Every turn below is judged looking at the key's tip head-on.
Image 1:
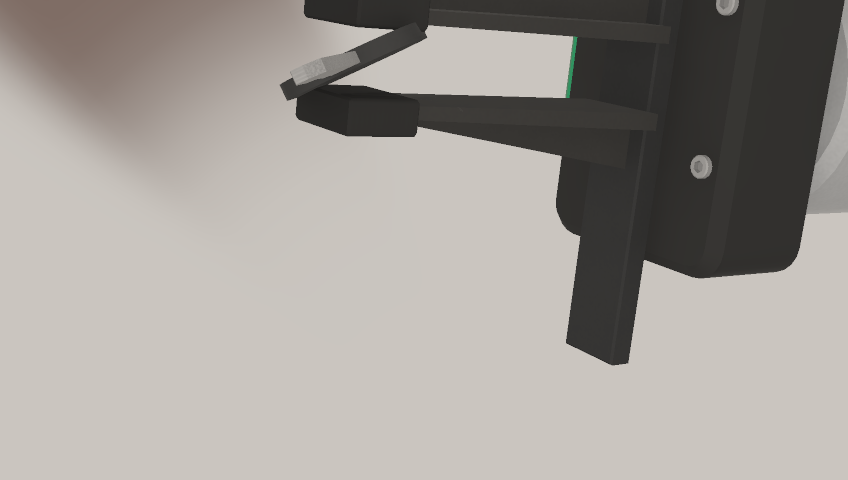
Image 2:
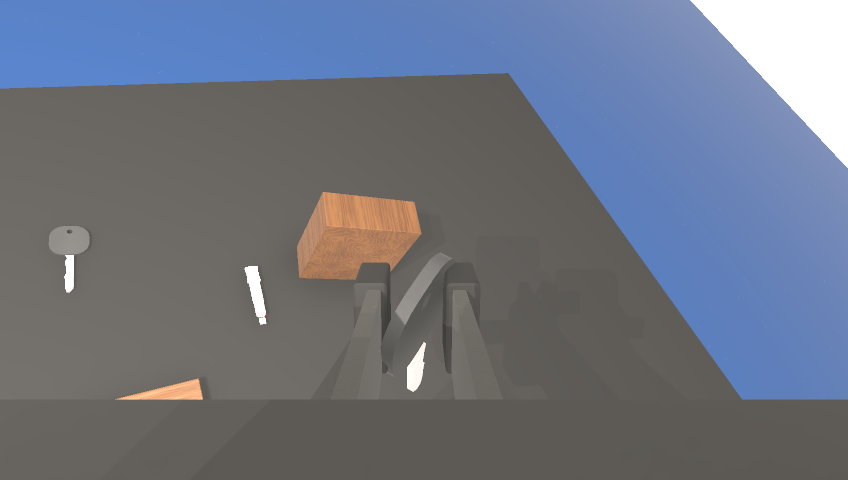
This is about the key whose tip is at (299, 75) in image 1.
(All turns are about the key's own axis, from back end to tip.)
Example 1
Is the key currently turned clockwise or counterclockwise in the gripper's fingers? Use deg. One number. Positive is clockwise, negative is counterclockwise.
-31
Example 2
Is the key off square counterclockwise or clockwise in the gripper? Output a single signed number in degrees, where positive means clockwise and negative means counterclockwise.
-31
